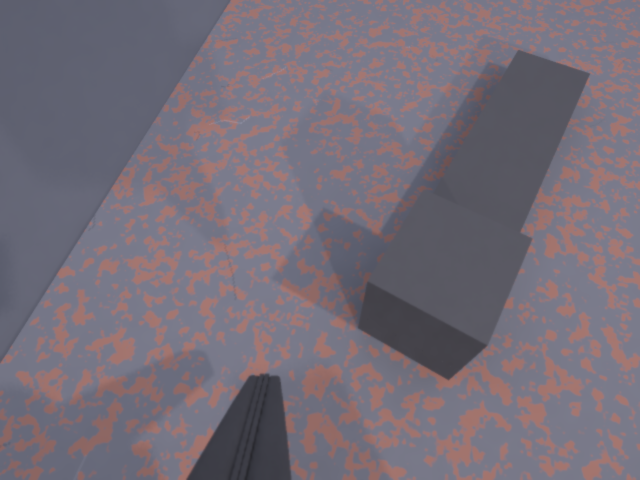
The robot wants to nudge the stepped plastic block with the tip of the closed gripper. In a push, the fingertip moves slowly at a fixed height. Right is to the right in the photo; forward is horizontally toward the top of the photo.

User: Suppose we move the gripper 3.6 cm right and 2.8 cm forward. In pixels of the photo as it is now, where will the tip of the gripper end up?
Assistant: (396, 286)

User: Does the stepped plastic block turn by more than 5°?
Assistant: No.

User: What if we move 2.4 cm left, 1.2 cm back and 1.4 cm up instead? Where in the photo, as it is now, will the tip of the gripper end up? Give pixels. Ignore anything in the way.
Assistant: (139, 431)

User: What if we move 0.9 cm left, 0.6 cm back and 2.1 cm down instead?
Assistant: (240, 422)

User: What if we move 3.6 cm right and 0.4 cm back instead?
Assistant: (408, 403)

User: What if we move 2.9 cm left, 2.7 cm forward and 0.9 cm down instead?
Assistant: (178, 301)

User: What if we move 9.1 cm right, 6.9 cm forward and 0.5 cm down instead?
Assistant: (541, 181)

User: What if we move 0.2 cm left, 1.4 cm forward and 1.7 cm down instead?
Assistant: (268, 351)
